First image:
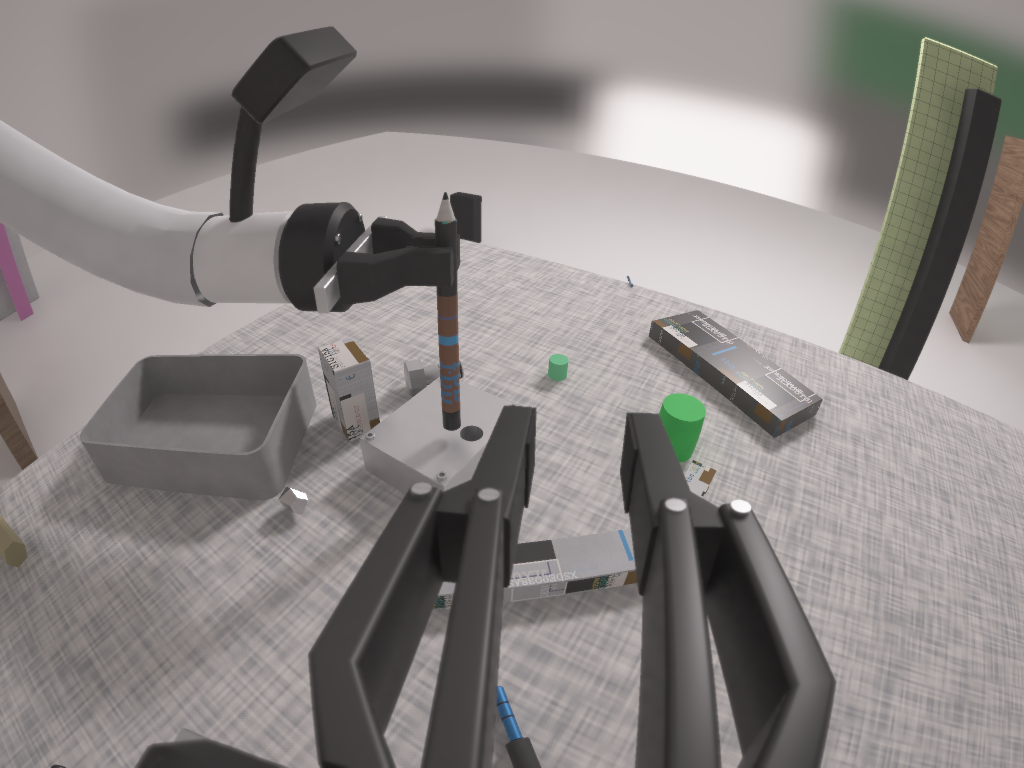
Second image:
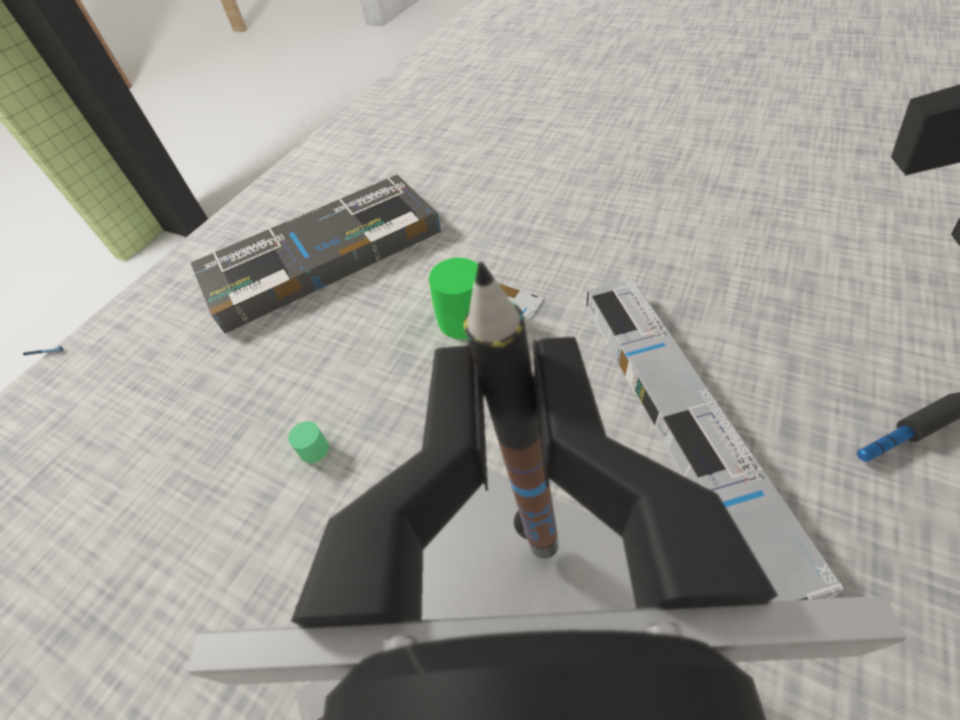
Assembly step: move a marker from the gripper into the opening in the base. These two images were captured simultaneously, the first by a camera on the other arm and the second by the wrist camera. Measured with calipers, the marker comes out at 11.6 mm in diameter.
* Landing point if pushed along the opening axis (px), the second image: [544, 550]
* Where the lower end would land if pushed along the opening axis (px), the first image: [452, 435]
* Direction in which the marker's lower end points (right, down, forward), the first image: [-0.03, 0.85, 0.53]
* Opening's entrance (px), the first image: [471, 433]
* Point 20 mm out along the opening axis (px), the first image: [470, 409]
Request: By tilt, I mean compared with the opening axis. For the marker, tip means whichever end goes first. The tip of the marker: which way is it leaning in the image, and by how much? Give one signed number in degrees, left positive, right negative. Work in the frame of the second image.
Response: -4°
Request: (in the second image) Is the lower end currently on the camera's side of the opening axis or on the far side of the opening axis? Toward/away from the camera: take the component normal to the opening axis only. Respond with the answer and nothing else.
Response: Camera's side
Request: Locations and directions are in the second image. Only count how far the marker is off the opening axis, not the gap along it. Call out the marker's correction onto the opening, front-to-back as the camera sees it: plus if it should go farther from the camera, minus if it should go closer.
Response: +11.6 mm
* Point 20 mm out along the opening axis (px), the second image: [531, 503]
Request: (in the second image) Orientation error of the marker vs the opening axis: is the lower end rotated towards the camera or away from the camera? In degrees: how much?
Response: Away, 1°
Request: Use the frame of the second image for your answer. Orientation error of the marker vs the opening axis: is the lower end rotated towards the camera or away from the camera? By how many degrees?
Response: Away, 1°
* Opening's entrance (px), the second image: [531, 522]
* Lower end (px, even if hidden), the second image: [544, 544]
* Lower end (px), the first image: [451, 426]
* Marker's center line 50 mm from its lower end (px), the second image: [532, 493]
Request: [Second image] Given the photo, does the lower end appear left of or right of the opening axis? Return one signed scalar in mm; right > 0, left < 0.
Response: 4.8
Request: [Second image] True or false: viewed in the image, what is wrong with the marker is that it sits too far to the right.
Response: True
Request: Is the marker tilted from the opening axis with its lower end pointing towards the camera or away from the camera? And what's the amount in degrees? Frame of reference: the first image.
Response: Towards, 5°
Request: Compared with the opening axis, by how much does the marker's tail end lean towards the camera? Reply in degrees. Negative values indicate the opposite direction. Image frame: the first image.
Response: -5
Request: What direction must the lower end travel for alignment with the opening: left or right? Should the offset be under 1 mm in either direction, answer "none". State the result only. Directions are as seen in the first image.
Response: Right
